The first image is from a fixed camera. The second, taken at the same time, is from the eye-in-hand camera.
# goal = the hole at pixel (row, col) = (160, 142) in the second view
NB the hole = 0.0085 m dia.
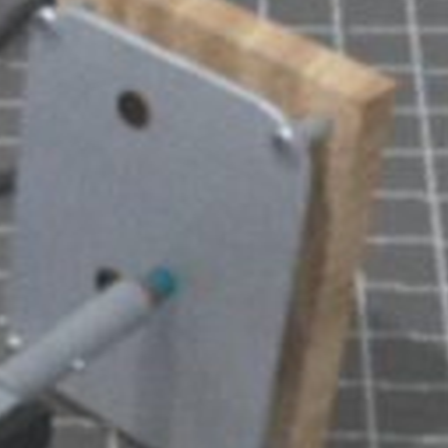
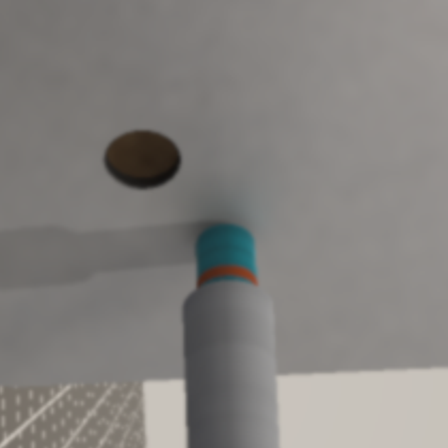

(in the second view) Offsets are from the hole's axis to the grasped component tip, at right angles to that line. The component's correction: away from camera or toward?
Toward the camera.

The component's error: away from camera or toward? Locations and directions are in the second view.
Away from the camera.

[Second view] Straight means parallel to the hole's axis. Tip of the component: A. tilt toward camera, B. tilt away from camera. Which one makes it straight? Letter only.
B

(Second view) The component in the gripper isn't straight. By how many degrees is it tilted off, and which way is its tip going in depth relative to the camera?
4°, tip toward the camera

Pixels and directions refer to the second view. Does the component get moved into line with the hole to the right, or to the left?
left

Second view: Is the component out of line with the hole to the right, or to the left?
right
